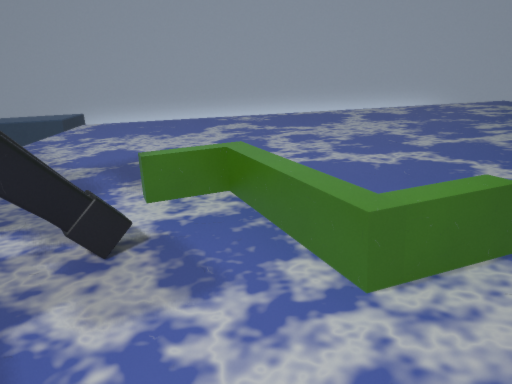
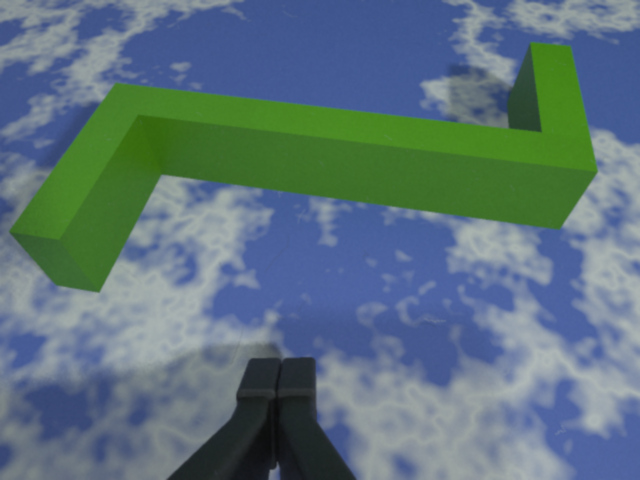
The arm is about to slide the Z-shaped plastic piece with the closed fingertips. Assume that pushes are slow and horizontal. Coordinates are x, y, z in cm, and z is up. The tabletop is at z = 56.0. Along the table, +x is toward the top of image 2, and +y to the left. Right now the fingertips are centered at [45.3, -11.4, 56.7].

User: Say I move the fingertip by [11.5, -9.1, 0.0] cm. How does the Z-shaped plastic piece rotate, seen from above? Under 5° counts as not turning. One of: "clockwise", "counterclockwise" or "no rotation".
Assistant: counterclockwise

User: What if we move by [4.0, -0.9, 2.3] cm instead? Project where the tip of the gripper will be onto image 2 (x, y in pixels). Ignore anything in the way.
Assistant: [315, 224]
